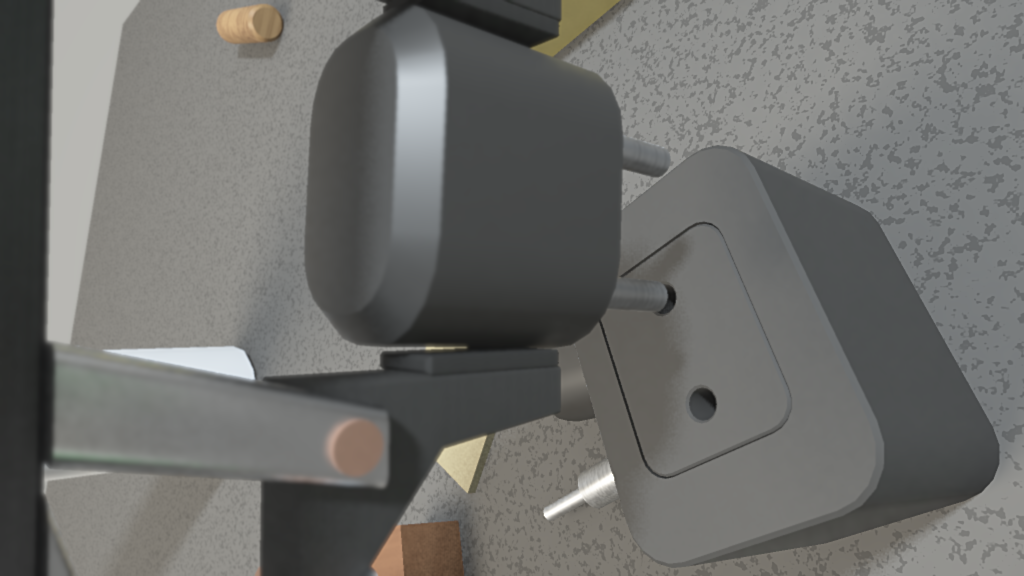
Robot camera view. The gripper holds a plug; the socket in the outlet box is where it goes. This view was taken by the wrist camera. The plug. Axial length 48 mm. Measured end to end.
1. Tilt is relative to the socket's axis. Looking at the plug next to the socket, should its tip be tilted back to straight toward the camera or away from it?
Its tip should be tilted back toward the camera.

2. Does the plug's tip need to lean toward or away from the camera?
It needs to lean toward the camera.

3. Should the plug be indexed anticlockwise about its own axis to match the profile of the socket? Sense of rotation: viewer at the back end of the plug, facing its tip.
Yes

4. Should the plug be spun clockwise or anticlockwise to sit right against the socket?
anticlockwise

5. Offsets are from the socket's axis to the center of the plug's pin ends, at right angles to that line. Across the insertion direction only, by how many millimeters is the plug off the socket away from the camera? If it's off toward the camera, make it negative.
-4.8 mm

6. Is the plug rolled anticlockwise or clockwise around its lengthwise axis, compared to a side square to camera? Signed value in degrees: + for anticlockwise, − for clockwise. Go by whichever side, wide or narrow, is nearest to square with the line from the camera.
12.7

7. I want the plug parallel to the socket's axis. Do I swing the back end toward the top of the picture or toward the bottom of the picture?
Up

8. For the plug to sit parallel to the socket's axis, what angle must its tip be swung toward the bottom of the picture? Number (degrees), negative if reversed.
4.5

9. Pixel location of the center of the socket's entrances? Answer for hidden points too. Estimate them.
(681, 349)

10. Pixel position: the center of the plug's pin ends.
(658, 229)

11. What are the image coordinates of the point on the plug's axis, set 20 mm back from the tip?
(556, 210)

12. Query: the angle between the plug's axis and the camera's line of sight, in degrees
39.0

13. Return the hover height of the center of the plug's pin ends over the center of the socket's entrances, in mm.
17.5

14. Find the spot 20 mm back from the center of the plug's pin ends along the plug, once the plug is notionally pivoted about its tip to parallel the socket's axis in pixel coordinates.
(555, 198)

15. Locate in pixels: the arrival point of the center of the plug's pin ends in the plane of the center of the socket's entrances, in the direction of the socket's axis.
(729, 251)
